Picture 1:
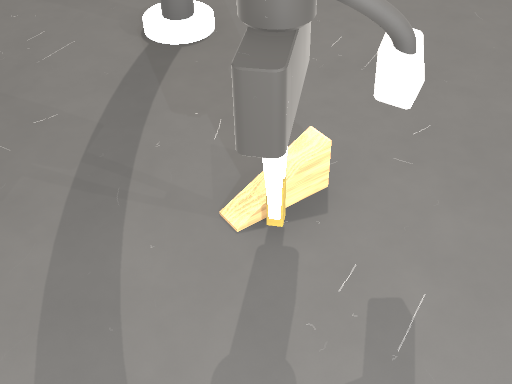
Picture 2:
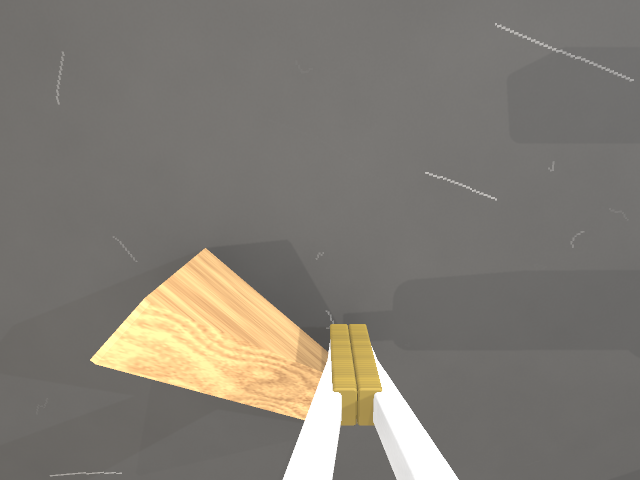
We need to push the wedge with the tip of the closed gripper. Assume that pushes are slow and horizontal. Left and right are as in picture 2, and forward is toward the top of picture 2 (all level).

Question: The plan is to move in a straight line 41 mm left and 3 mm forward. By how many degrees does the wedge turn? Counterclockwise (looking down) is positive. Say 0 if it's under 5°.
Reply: -23

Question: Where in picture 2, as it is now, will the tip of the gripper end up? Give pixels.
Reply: [248, 330]

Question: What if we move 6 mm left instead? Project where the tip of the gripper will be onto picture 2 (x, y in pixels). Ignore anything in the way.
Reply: [334, 338]

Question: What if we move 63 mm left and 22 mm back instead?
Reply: [198, 383]
